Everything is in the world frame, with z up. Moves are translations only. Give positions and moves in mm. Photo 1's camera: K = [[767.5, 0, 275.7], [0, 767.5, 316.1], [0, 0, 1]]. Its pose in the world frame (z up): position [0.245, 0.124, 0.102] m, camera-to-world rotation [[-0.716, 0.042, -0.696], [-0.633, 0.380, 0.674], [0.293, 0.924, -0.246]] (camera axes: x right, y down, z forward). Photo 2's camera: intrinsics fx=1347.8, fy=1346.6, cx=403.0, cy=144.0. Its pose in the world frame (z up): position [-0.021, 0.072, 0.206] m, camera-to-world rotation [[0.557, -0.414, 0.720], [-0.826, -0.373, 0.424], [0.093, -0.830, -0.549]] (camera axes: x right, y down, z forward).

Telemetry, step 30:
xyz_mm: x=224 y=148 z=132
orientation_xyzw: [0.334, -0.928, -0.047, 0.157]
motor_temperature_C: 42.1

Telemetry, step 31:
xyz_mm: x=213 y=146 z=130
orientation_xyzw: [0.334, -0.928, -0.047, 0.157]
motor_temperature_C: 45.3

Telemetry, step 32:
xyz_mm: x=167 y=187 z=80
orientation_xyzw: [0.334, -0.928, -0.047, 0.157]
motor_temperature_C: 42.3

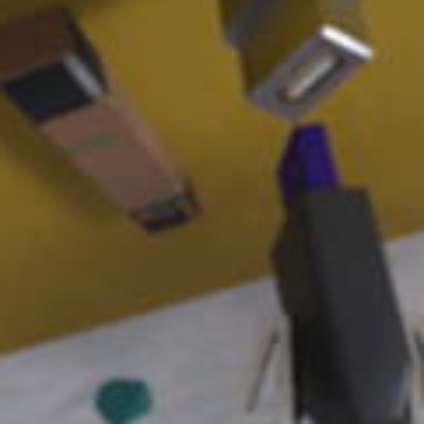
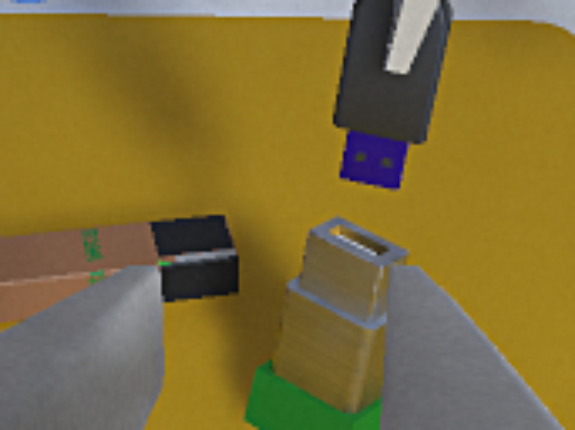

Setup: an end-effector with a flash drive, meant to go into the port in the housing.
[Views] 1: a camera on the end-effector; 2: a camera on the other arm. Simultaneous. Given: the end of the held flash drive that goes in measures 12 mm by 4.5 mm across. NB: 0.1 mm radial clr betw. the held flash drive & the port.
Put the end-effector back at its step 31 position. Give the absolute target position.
x=213 y=146 z=130
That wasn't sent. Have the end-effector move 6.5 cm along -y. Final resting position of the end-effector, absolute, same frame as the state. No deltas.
x=167 y=122 z=80
